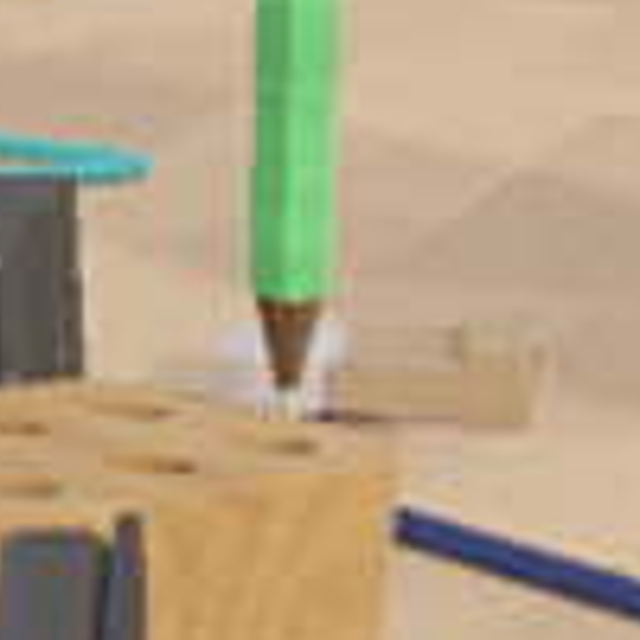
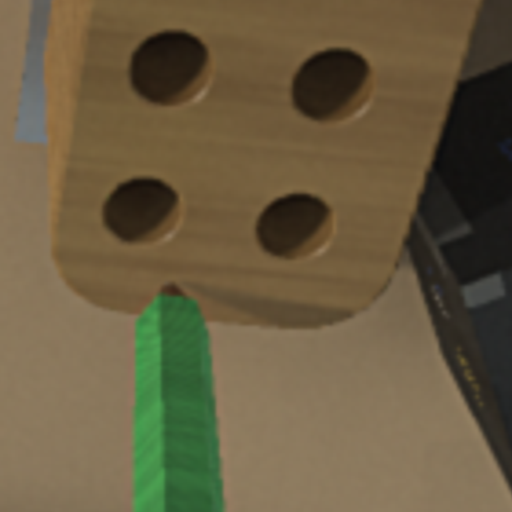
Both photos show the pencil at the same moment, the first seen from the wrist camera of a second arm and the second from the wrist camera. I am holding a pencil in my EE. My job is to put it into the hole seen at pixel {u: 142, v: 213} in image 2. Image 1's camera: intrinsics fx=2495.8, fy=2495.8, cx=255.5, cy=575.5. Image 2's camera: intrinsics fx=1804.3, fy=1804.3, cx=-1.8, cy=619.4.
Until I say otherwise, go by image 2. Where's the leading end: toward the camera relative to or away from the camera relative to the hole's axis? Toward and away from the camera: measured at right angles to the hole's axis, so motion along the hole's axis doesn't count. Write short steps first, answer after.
Image 2: leading end at (170, 283), hole at (142, 213)
Image 1: leading end at (285, 418), hole at (269, 443)
Let g be the gap along the axis, d the offset away from image 2's camera, and s the offset to the right in image 2
s ≈ 2.4 mm
In image 2 it looks 8.9 mm out along the axis: 0.54 g + 0.84 d - 0.01 s = 8.9
In image 1 it looks 2.7 mm out along the axis: 0.98 g + 0.18 d + 0.07 s = 2.7
Solving: g = 0.7 mm, d = 10.2 mm
Answer: Away
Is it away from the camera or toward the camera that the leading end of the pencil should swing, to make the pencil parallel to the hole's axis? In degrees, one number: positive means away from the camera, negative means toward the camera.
-14
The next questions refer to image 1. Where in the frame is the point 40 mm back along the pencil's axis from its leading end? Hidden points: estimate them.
(296, 37)
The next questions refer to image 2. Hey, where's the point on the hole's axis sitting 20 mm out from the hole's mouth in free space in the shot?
(152, 309)
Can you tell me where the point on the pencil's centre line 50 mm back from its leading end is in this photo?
(177, 459)
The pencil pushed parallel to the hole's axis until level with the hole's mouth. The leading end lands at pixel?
(169, 279)
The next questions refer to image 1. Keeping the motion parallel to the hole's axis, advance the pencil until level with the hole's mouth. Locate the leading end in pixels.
(284, 425)
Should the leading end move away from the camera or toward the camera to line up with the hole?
Toward
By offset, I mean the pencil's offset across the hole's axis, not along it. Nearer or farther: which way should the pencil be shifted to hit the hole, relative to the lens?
Nearer
